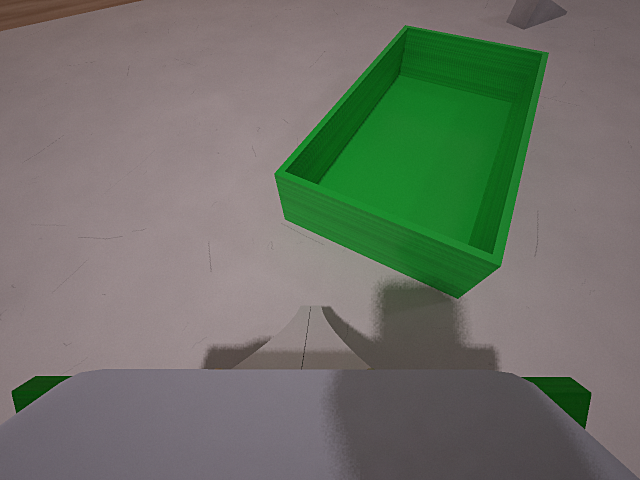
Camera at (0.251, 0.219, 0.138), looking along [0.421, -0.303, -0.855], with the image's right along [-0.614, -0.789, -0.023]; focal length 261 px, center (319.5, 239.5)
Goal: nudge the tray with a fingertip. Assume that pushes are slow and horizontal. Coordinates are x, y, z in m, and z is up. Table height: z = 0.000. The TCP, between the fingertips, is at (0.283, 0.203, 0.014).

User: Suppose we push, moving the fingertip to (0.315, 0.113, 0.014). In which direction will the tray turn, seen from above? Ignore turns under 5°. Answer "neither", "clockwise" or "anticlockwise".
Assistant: neither

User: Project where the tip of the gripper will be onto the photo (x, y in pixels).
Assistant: (393, 184)

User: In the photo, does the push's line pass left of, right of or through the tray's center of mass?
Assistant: Through it
